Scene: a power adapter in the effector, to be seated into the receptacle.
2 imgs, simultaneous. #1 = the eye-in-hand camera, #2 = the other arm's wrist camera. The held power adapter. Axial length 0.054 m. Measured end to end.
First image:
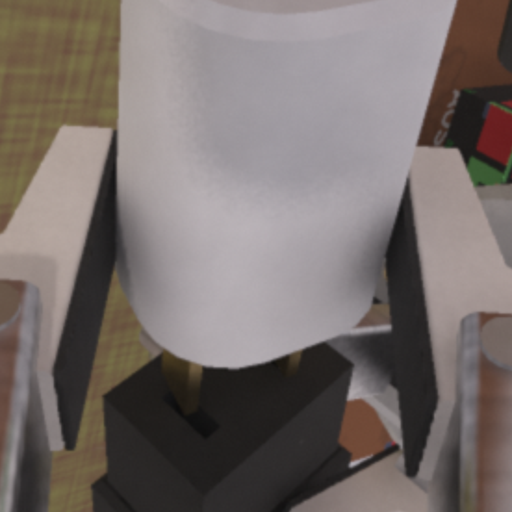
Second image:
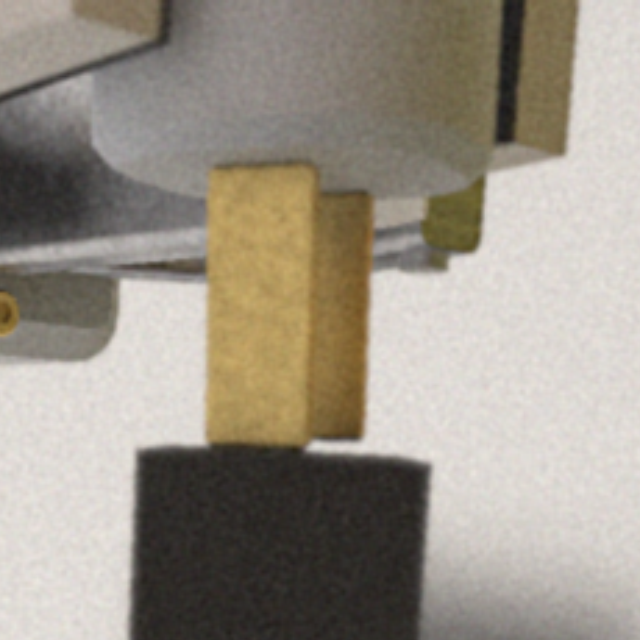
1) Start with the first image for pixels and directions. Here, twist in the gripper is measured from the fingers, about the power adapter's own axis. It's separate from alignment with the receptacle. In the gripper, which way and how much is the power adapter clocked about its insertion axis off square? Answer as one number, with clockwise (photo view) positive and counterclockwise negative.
-30.7°

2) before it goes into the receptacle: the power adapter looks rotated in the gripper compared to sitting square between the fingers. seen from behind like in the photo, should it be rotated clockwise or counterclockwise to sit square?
clockwise

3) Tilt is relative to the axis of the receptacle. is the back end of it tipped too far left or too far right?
right

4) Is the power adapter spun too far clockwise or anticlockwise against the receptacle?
clockwise

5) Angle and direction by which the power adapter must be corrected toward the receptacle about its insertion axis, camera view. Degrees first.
17.7° counterclockwise

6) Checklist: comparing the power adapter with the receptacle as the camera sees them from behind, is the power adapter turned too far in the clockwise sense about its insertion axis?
Yes
